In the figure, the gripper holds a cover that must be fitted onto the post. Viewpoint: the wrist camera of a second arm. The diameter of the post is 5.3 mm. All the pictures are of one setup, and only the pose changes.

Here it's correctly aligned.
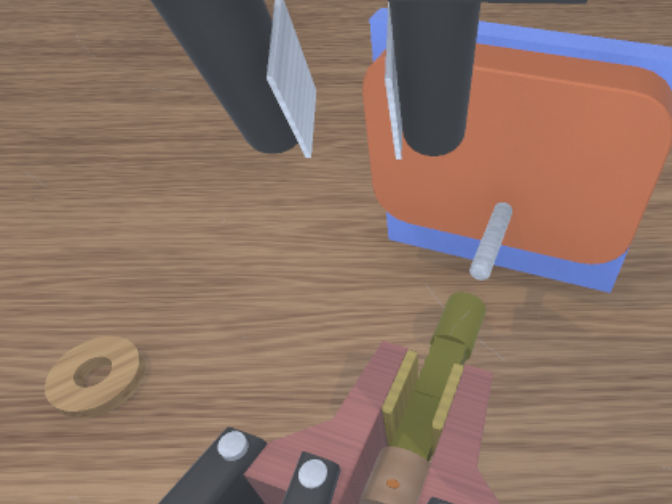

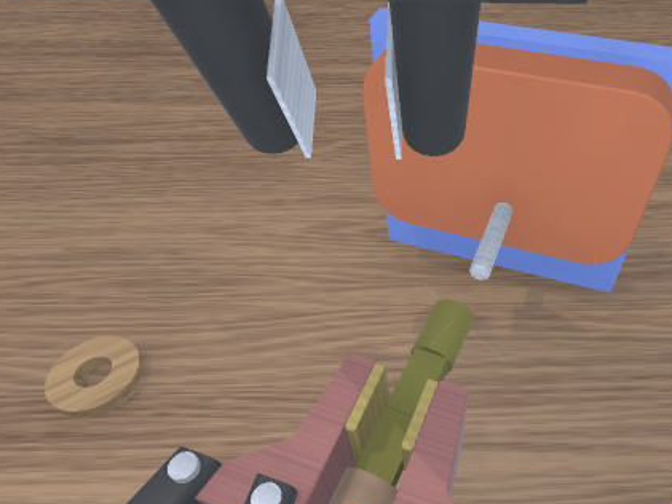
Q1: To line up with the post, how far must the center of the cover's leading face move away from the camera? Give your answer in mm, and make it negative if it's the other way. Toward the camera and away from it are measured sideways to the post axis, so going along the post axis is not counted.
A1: +3.8
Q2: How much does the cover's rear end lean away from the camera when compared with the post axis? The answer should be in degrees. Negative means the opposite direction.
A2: +5
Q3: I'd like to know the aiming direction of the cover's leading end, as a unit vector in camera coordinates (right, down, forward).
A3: [0.39, -0.75, 0.53]
